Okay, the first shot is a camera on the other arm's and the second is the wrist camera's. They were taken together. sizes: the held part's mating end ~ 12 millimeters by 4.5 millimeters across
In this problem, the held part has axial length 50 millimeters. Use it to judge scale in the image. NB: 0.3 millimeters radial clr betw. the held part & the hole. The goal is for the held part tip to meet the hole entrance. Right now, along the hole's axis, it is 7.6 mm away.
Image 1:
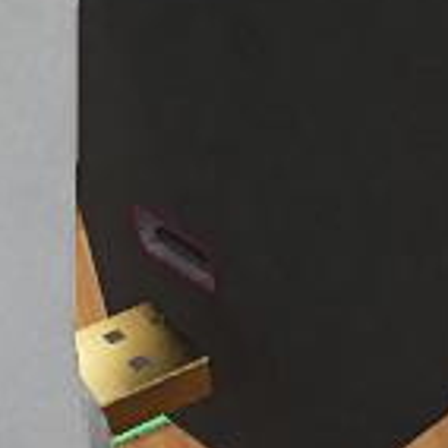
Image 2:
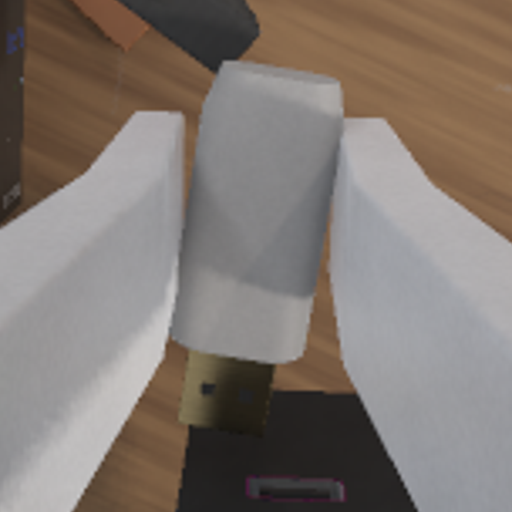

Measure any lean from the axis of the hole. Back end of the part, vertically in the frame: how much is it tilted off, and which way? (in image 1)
7°, up
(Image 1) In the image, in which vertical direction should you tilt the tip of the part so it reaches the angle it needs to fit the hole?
Up
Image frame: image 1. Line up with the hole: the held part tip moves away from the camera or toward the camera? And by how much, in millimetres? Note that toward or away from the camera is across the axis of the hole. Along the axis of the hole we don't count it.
6.3 mm away
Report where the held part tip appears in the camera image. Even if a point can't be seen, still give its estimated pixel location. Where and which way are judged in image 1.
(181, 345)
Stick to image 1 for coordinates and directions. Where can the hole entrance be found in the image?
(174, 248)
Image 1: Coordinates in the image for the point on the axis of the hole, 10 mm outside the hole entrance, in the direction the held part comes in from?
(96, 292)
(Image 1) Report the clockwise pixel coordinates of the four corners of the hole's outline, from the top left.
(134, 207), (206, 251), (214, 290), (143, 245)
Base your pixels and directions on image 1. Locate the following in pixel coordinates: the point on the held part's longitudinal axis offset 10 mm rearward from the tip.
(90, 385)
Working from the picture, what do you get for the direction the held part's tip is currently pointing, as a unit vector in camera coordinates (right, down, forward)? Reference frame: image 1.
[0.82, -0.39, 0.42]
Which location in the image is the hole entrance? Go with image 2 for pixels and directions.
(295, 488)
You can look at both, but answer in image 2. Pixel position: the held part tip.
(220, 423)
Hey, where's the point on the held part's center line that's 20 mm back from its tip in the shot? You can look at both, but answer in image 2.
(244, 286)
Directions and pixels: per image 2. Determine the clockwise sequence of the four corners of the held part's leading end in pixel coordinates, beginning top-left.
(179, 407), (263, 422), (263, 438), (176, 424)
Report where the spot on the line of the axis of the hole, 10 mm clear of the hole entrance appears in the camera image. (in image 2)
(298, 418)
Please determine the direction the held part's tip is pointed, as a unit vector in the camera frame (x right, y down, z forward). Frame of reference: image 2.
[-0.16, 0.98, 0.15]
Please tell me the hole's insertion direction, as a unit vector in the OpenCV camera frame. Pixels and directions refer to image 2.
[-0.03, 0.99, 0.10]
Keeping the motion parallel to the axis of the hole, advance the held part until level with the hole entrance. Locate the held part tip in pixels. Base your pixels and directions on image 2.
(219, 475)
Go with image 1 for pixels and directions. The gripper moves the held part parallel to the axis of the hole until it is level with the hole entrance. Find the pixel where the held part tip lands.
(240, 309)
